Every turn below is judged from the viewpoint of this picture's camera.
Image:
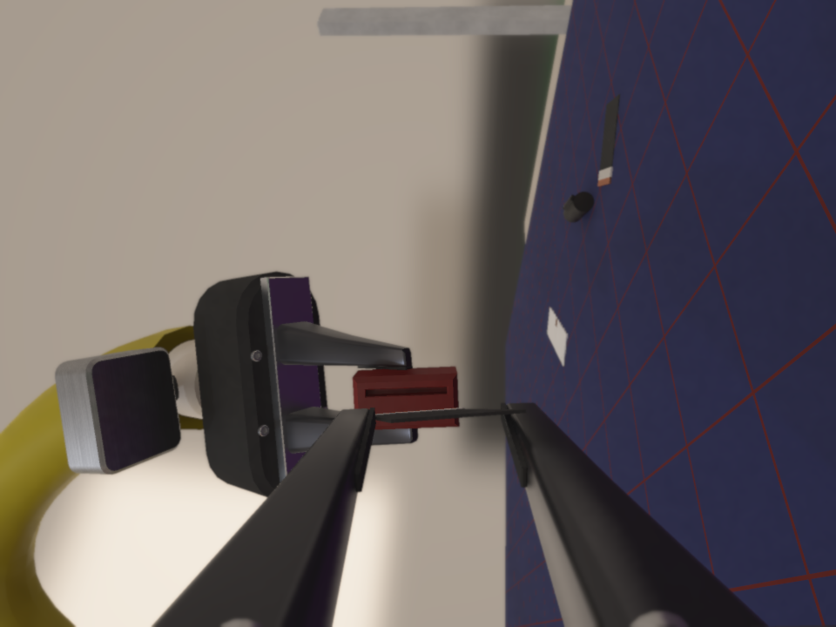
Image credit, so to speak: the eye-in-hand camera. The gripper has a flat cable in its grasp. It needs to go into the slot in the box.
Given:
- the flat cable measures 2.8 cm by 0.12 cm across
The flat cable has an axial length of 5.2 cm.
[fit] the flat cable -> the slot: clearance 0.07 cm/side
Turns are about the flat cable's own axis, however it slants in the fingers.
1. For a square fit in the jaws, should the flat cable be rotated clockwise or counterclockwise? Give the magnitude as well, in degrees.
1.8 deg clockwise
